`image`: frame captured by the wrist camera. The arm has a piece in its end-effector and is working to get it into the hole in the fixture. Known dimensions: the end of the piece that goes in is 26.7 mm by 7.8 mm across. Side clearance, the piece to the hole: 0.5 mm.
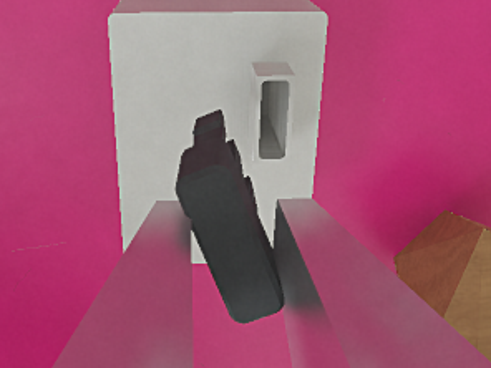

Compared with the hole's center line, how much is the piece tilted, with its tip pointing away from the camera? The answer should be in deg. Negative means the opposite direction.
+11
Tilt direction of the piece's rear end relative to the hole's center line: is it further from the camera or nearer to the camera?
nearer
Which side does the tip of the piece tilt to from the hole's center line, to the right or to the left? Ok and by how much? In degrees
right, 1 degree
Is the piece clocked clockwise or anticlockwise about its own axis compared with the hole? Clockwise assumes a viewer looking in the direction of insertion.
anticlockwise
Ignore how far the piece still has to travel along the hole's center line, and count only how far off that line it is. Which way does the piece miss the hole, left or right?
left
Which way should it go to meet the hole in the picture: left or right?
Right
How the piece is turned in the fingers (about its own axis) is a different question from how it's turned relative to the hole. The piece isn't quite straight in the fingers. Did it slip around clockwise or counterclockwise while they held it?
It slipped around counterclockwise, 22 degrees.
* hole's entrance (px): [273, 120]
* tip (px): [224, 151]
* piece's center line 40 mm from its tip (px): [229, 233]
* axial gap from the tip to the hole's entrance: 13 mm
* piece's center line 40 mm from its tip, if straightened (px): [241, 267]
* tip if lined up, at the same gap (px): [282, 142]
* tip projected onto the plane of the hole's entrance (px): [220, 128]
